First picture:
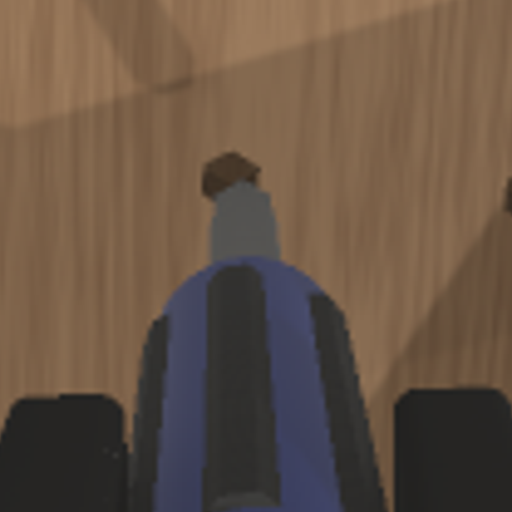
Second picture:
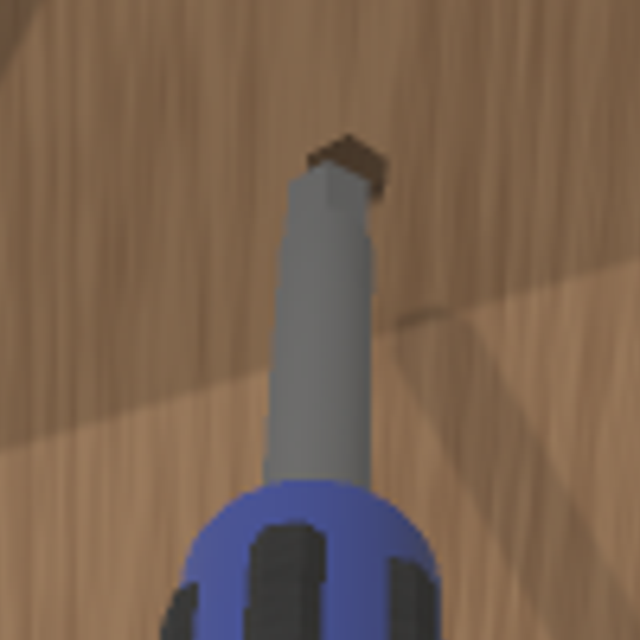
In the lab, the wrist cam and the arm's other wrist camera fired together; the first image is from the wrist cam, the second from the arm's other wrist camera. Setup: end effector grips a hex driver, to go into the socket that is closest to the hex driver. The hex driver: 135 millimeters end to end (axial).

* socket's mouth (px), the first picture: [230, 180]
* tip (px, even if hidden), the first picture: [243, 210]
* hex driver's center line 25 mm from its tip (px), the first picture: [245, 257]
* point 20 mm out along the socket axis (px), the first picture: [227, 248]
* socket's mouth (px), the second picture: [346, 179]
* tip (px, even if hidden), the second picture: [328, 201]
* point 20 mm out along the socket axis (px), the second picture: [349, 233]
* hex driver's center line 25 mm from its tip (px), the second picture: [322, 338]
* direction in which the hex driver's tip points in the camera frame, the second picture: [0.02, -0.58, 0.82]
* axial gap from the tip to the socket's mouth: 8.8 mm
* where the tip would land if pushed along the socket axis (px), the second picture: [328, 178]
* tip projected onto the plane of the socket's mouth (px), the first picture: [244, 181]
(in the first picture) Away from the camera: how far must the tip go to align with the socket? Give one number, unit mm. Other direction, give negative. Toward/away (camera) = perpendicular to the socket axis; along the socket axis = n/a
0.0
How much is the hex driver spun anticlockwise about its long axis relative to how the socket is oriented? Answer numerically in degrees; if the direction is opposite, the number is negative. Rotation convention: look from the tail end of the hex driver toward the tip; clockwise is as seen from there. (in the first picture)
4.3
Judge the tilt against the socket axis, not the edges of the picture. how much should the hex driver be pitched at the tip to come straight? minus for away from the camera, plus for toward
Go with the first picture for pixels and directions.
+10.8°
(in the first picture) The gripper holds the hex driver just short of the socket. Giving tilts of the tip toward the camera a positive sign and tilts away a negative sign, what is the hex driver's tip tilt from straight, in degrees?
-10.8°
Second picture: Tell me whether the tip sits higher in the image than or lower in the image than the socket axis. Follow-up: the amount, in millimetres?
higher, 0.1 mm
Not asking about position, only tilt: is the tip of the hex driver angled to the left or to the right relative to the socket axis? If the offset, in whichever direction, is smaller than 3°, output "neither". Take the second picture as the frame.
neither
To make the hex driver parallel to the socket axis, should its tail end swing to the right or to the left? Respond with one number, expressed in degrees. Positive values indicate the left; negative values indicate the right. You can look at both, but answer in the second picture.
-1.4
